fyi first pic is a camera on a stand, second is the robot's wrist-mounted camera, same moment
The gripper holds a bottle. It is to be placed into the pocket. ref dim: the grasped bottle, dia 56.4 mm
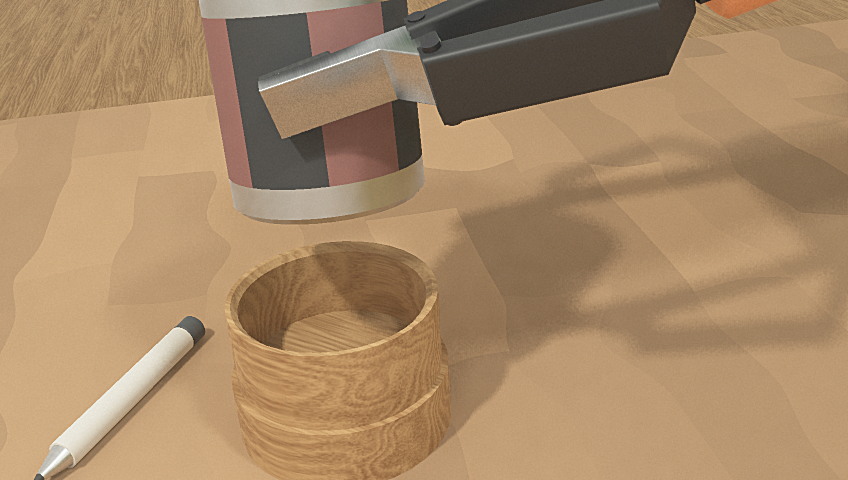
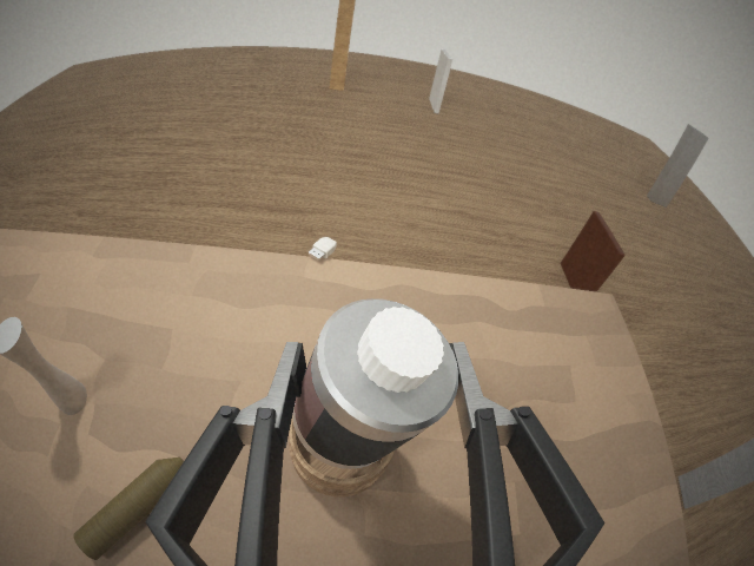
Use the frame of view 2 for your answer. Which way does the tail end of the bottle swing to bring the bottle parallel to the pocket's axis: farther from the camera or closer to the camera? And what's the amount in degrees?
closer, 2.1°

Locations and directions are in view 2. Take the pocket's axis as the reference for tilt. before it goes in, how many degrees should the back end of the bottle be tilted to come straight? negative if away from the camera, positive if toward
+2.1°

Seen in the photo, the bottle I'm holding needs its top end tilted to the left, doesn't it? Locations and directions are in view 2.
Yes

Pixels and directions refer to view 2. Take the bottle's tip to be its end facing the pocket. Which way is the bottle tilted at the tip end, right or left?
Left

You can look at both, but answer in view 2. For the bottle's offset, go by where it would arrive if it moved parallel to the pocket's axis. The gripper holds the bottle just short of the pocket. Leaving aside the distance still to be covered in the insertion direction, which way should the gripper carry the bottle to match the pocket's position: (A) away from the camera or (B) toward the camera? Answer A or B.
A
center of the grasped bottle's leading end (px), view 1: (330, 196)
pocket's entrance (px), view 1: (331, 293)
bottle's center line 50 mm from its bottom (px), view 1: (307, 24)
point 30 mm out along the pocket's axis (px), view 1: (321, 207)
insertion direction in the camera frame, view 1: [0.06, 0.87, 0.48]
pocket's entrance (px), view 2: (343, 431)
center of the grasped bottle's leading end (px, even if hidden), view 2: (345, 417)
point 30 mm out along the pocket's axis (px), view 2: (347, 415)
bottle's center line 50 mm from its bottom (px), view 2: (377, 378)
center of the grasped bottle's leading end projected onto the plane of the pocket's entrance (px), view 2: (341, 435)
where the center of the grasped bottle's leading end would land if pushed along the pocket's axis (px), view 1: (341, 293)
